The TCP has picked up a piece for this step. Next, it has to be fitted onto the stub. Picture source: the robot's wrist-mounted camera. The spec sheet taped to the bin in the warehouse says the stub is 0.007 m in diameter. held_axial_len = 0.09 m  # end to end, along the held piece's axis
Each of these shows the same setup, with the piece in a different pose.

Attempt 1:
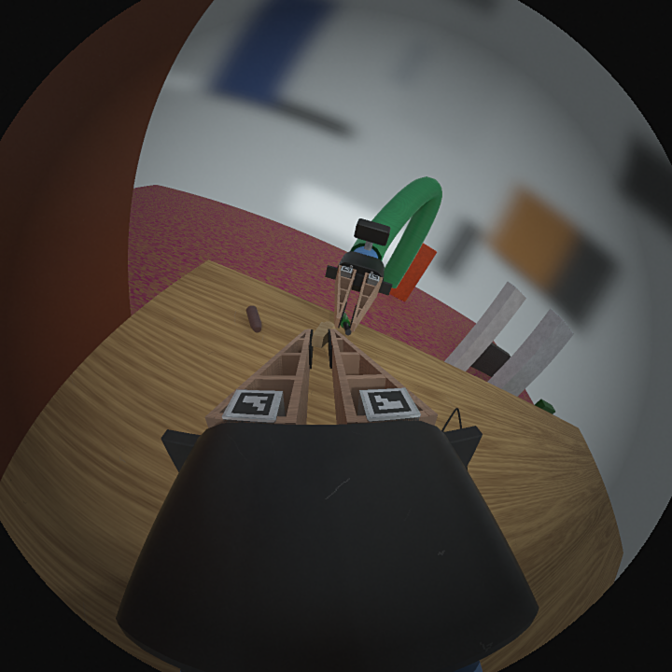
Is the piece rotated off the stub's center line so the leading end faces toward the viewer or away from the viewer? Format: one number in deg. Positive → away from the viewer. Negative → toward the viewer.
13
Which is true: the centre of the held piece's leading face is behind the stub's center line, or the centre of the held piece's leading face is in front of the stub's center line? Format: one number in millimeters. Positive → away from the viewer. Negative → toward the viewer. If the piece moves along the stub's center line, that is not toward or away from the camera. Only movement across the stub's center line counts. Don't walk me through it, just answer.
-14.2
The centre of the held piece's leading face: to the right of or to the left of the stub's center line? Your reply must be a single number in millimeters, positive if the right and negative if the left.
-20.3
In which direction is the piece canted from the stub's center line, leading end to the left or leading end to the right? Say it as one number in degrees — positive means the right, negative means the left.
3
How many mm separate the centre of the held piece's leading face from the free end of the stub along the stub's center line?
Unclear from this far: about 0 to 18 mm. A closer look would help.

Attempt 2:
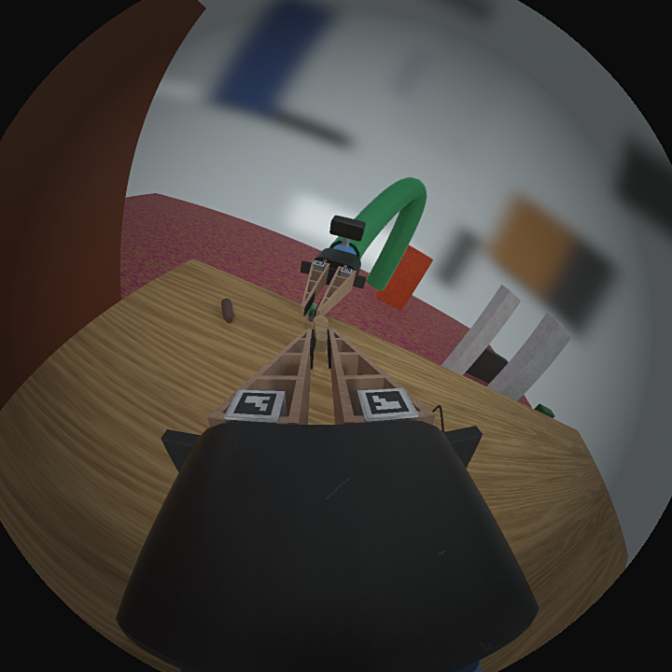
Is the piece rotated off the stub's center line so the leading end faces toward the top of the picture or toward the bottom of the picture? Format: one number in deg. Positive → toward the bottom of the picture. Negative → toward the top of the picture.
3
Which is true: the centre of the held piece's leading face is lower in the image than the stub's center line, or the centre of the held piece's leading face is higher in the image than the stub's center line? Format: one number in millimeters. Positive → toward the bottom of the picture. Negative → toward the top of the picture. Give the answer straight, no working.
-0.3
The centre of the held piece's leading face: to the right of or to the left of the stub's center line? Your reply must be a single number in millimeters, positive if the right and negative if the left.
9.6
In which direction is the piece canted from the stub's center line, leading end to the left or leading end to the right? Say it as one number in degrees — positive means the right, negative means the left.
0
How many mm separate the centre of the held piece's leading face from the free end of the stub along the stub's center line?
Unclear when looking along the axis: about 0 to 23 mm. A side view would help.

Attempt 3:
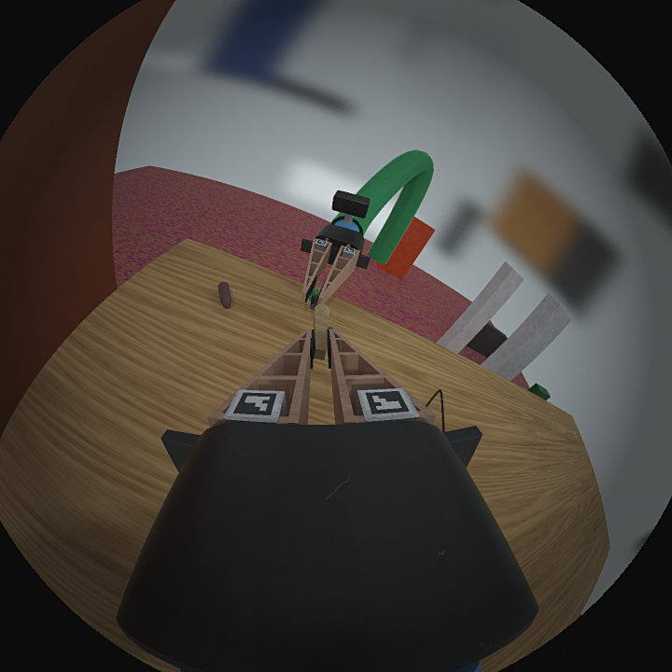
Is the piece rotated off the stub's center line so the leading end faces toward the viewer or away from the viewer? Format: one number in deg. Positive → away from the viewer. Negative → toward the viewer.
0
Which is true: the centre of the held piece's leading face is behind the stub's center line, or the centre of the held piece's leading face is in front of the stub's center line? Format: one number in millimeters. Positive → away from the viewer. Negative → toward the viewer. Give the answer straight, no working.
0.6
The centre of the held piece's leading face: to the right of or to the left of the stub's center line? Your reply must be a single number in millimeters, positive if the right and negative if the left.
8.6
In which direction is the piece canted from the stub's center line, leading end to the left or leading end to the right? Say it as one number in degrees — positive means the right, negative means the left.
1
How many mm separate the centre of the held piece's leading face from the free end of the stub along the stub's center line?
Unclear from this far: about 0 to 14 mm. A closer look would help.

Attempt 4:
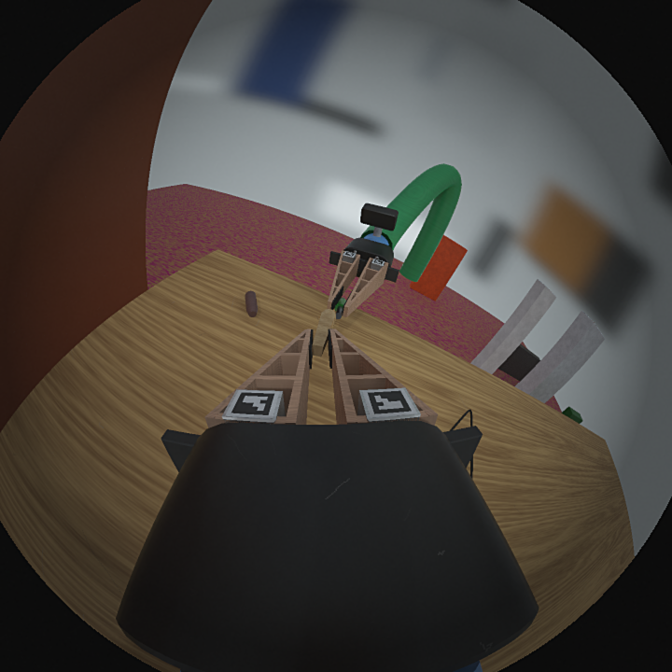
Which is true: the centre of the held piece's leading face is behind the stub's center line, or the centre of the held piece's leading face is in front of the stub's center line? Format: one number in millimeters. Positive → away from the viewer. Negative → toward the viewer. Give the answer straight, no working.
2.8
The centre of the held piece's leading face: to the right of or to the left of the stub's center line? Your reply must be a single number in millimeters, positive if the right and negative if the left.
-9.3
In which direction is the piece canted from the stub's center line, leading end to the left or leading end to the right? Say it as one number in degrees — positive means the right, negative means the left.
-1
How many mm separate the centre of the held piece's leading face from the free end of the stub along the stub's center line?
Unclear from this far: about 0 to 5 mm. A closer look would help.

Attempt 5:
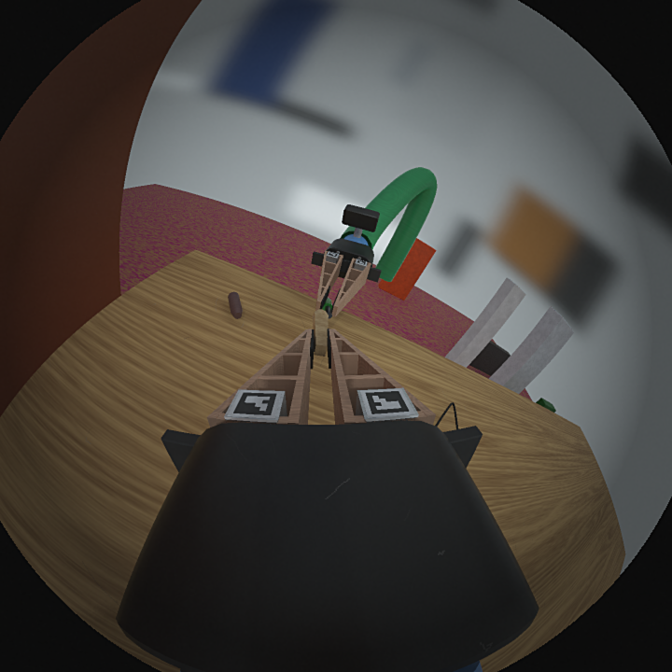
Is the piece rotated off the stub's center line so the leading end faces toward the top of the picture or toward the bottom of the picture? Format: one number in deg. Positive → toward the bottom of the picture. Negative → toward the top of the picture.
0
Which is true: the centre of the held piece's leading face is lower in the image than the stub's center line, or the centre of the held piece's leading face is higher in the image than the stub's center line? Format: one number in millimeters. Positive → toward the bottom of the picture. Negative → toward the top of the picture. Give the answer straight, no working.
0.5
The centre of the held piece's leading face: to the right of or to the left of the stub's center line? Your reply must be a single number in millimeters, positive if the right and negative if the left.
-8.8
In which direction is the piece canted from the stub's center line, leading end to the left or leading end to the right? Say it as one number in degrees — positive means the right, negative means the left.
0
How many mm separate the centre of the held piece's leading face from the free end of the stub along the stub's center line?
Unclear when looking along the axis: about 0 to 6 mm. A side view would help.

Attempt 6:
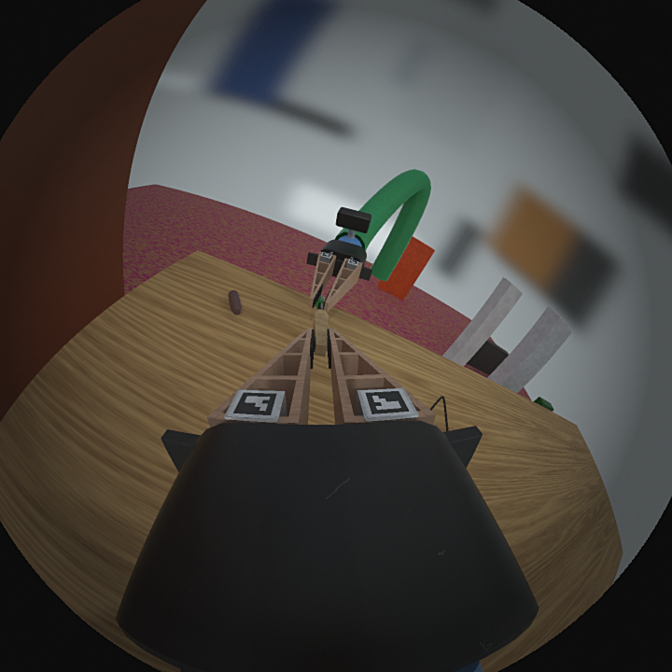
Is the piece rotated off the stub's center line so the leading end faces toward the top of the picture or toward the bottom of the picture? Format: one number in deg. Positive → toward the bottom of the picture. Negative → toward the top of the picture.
0
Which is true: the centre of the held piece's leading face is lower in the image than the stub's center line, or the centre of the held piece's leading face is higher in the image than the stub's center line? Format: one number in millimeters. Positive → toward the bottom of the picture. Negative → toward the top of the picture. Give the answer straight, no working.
0.0
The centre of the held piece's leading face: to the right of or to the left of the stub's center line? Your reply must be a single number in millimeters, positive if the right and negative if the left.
0.0
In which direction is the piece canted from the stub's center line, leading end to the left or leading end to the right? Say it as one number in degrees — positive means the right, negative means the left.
0
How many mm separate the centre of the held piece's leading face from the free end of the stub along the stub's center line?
Unclear when looking along the axis: about 1 to 29 mm. A side view would help.

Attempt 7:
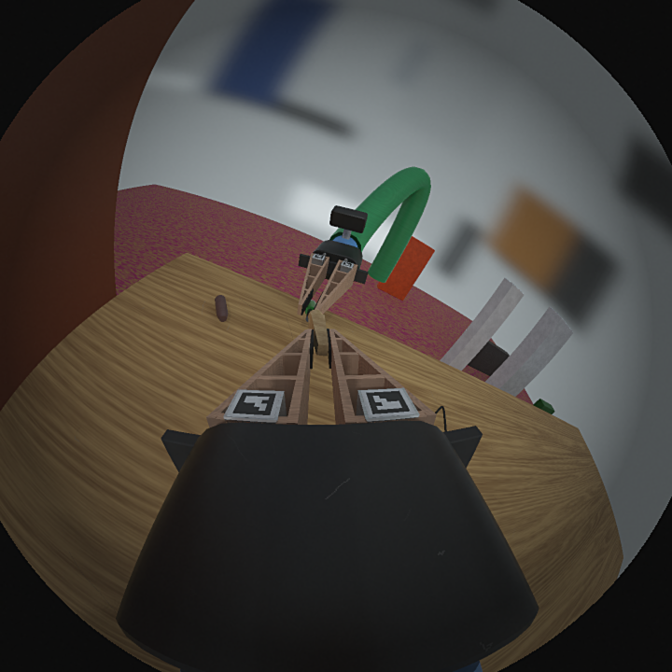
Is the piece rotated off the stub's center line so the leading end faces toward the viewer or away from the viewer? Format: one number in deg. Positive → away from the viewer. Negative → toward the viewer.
1
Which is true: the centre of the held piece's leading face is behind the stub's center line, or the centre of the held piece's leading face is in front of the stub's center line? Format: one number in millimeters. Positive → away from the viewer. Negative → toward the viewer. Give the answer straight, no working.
-3.4
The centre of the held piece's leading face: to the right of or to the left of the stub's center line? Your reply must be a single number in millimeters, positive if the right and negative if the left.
6.4
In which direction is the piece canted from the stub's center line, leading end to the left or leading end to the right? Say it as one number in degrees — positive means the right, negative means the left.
-4
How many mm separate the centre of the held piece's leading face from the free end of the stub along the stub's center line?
Unclear from this far: about 0 to 5 mm. A closer look would help.

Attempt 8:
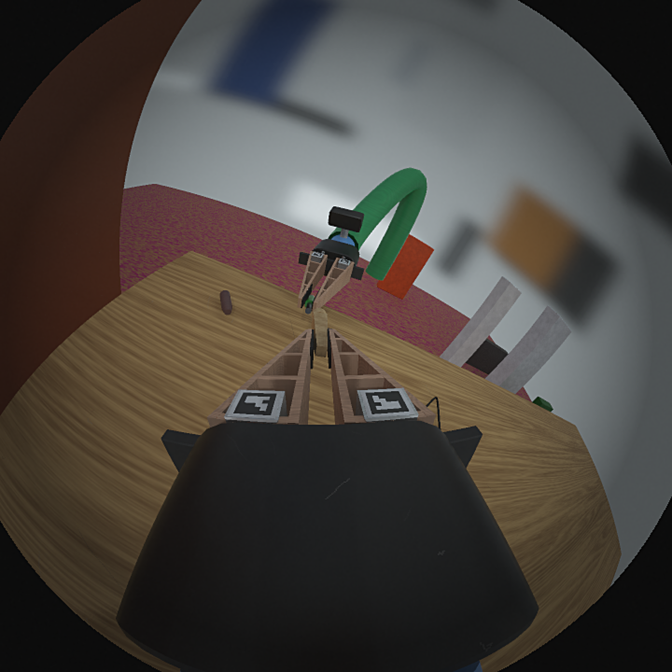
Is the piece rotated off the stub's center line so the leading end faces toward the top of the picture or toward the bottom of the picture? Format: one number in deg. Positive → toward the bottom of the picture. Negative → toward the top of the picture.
-1
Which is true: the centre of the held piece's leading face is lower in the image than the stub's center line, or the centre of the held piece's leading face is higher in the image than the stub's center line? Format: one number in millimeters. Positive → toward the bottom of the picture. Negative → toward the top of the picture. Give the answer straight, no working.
-1.1
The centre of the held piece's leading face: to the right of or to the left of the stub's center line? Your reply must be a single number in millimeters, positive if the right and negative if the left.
12.3
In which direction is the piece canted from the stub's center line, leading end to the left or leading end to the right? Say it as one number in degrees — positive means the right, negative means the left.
-1
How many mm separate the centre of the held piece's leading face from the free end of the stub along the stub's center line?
Unclear when looking along the axis: about 0 to 28 mm. A side view would help.
